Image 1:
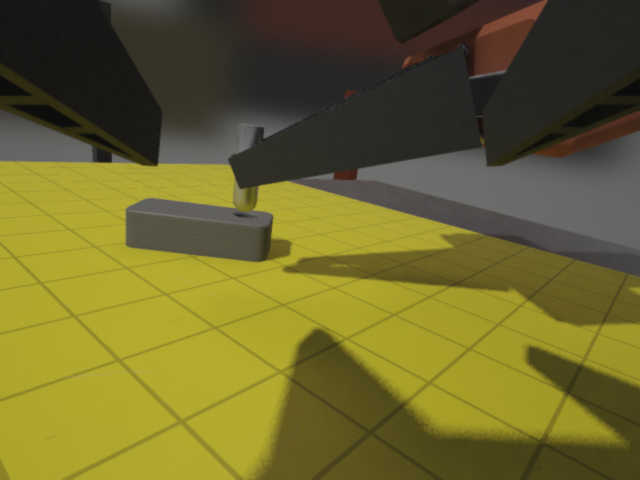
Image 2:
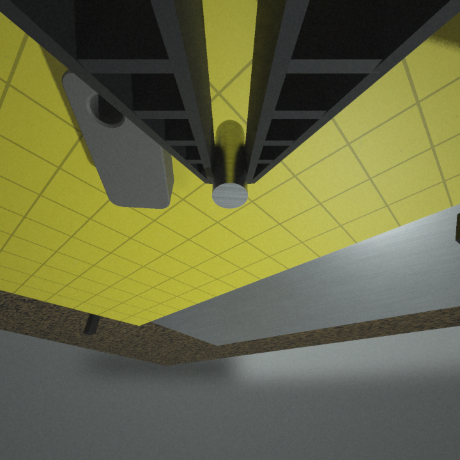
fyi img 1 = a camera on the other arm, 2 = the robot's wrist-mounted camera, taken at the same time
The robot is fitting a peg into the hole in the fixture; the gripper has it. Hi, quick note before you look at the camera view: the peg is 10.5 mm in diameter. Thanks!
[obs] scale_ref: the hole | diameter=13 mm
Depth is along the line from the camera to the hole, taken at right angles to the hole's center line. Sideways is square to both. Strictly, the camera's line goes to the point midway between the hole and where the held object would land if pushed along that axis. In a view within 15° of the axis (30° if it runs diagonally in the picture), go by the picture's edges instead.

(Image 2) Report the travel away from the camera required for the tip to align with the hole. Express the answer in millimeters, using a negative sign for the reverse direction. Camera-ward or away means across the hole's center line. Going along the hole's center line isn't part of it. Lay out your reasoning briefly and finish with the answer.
Image 2: tip at (229, 127), hole at (105, 111)
Image 1: tip at (244, 211), hole at (246, 214)
Let g be the gap along the axis, d the offset away from image 2's camera, and s the offset to the right in image 2
s ≈ 45.7 mm
In image 2 it looks -20.8 mm out along the axis: 0.59 g + 0.77 d - 0.25 s = -20.8
In image 1 it looks 1.3 mm out along the axis: 0.97 g + 0.11 d - 0.21 s = 1.3
Solving: g = 13.8 mm, d = -22.8 mm
Final answer: 22.8
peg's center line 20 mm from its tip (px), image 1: (248, 165)
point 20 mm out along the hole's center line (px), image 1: (249, 179)
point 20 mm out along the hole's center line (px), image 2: (89, 139)
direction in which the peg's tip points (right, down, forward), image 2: [0.00, -0.80, 0.61]
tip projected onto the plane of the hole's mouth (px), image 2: (229, 109)
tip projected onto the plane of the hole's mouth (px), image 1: (241, 241)
